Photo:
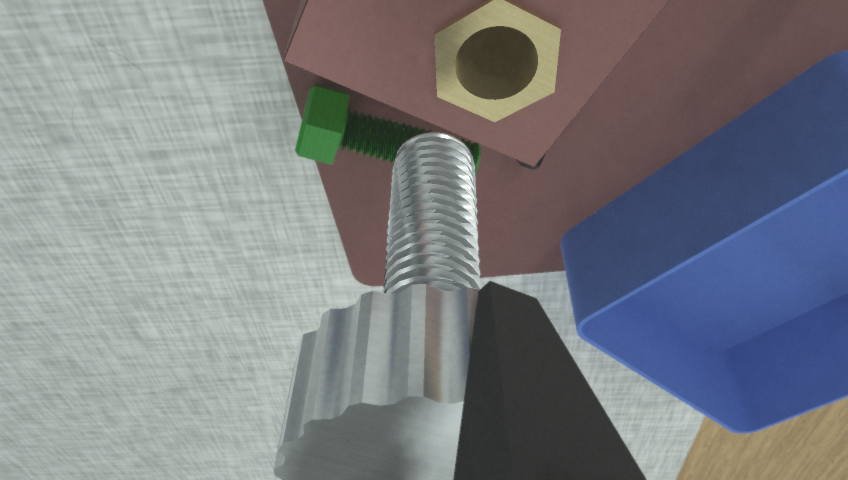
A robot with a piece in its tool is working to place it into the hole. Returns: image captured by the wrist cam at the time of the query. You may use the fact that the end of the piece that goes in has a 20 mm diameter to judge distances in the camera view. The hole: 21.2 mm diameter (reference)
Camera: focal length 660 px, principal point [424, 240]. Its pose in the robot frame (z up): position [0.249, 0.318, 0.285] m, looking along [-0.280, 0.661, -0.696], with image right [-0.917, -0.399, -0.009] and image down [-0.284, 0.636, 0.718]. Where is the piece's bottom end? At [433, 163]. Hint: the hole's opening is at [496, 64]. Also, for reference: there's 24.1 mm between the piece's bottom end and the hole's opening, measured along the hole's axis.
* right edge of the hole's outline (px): [538, 61]
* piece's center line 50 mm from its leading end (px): [431, 324]
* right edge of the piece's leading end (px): [470, 161]
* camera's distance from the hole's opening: 17.6 cm
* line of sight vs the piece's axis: 37°
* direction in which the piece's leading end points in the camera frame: [0.02, -0.69, 0.72]
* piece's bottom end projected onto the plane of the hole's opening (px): [433, 106]
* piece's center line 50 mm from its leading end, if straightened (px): [434, 330]
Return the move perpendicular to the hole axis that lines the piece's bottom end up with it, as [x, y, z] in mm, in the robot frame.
[-9.4, -18.2, 0.0]
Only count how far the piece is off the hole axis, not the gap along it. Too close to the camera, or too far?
Too far.
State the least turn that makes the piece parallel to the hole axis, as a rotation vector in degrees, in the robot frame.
[-2, -1, 0]
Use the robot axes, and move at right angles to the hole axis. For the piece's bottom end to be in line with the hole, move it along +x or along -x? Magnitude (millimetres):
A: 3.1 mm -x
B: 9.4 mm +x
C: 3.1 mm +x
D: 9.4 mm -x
D
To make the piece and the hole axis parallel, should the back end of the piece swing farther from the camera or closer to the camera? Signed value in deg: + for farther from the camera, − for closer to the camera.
2
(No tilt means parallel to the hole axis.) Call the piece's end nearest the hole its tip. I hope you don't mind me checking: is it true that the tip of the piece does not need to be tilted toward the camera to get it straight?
No
